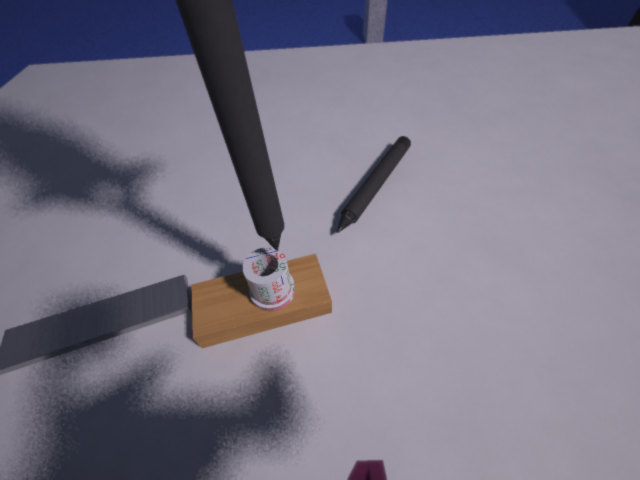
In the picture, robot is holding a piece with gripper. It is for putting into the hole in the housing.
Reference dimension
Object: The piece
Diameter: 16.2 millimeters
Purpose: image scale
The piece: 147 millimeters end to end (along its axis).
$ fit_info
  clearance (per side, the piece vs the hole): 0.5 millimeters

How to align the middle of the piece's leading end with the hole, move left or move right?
Left
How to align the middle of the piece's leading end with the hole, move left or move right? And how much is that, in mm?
9.5 mm left
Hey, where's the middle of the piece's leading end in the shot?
(276, 249)
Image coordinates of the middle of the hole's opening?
(264, 264)
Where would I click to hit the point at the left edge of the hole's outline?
(251, 268)
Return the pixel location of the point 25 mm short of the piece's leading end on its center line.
(268, 222)
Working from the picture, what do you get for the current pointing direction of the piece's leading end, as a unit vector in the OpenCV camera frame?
[0.08, 0.63, 0.78]
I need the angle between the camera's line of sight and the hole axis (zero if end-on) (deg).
36
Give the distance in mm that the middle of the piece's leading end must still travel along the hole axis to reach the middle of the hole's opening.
11.3 mm
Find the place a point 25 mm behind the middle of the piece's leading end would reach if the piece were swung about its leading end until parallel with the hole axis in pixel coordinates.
(270, 222)
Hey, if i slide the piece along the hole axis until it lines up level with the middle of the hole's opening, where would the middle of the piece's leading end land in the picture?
(279, 260)
